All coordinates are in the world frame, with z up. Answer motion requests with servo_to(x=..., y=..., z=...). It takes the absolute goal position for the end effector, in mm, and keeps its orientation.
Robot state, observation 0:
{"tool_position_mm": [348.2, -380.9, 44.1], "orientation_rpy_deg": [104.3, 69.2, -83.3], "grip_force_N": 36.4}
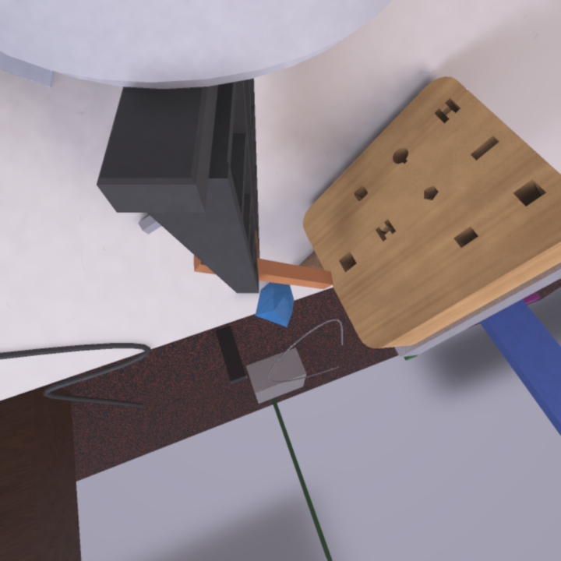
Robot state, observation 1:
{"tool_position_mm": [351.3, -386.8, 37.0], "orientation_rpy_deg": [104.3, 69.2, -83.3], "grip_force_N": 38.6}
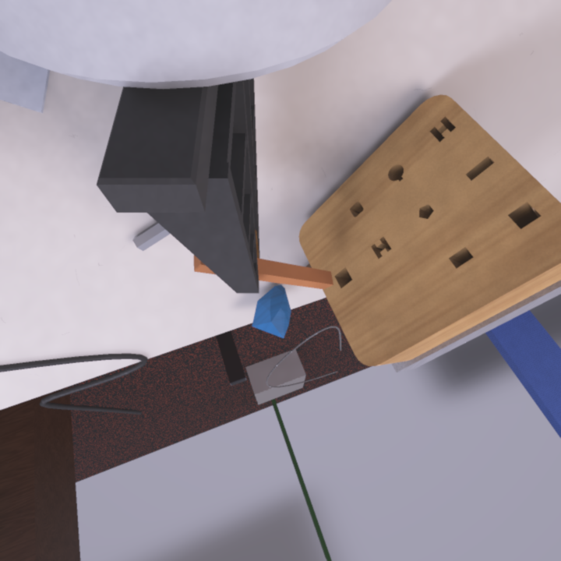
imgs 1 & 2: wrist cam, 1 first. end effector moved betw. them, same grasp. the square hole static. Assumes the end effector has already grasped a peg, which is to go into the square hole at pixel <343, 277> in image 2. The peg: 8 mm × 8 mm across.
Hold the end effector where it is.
servo_to(x=351.3, y=-386.8, z=37.0)

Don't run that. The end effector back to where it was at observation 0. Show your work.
Now at [351.3, -386.8, 37.0]
Move by [-3.1, 5.9, 7.1]
x: 351.3 - 3.1 = 348.2
y: -386.8 + 5.9 = -380.9
z: 37.0 + 7.1 = 44.1
=> servo_to(x=348.2, y=-380.9, z=44.1)
